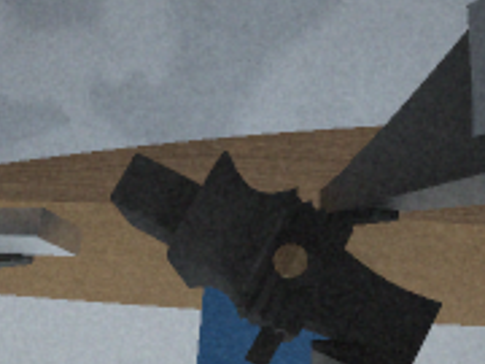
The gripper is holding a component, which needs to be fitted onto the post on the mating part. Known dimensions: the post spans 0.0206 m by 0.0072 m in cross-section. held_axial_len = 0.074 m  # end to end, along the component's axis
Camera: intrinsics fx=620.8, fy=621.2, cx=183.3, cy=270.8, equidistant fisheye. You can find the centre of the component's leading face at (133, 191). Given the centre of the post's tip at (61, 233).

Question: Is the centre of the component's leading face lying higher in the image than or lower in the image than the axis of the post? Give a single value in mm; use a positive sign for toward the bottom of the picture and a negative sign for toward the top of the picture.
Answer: -10
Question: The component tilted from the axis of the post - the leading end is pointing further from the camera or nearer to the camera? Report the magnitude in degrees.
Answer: 5° nearer
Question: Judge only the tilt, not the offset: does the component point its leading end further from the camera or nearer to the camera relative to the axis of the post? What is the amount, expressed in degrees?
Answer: 5° nearer
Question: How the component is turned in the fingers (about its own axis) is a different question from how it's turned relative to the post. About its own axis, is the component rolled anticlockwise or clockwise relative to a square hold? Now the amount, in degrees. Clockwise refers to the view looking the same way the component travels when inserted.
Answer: 11° clockwise
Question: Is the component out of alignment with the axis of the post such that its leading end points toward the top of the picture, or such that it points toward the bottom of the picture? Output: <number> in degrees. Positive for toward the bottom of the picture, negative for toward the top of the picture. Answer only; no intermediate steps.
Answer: -26
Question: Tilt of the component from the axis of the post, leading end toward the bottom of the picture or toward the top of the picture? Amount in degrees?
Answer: 26° up
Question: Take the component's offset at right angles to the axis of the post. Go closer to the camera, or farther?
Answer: Closer.
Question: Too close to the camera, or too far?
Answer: Too far.
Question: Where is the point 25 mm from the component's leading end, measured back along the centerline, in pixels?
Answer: (224, 239)
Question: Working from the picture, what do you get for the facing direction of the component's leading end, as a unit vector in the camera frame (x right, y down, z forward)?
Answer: [-0.86, -0.47, 0.18]
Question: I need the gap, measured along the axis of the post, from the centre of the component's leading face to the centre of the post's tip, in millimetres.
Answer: 16
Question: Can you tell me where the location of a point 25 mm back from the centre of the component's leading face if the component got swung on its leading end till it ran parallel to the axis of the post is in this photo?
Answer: (234, 191)
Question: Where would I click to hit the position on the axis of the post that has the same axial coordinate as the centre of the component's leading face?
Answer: (120, 234)
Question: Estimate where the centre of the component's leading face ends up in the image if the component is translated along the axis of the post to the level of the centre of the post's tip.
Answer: (76, 191)
